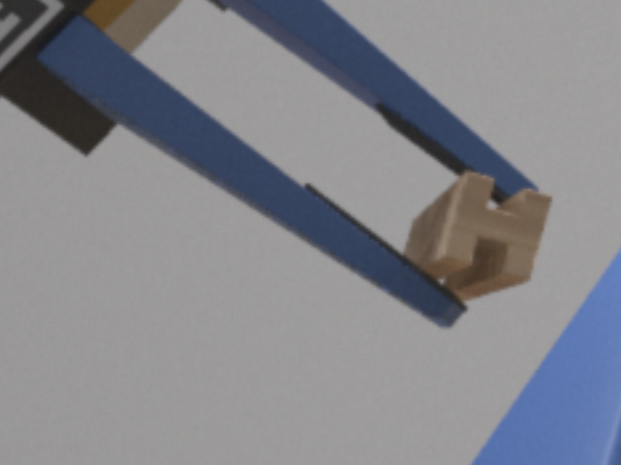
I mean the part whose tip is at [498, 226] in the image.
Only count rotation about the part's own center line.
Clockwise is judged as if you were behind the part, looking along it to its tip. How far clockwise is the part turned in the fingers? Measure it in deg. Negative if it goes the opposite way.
23

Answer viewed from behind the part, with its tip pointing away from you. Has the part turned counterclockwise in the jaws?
No

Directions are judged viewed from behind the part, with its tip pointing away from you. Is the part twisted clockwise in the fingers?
Yes

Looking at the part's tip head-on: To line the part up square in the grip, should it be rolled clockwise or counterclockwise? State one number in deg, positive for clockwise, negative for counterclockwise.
23
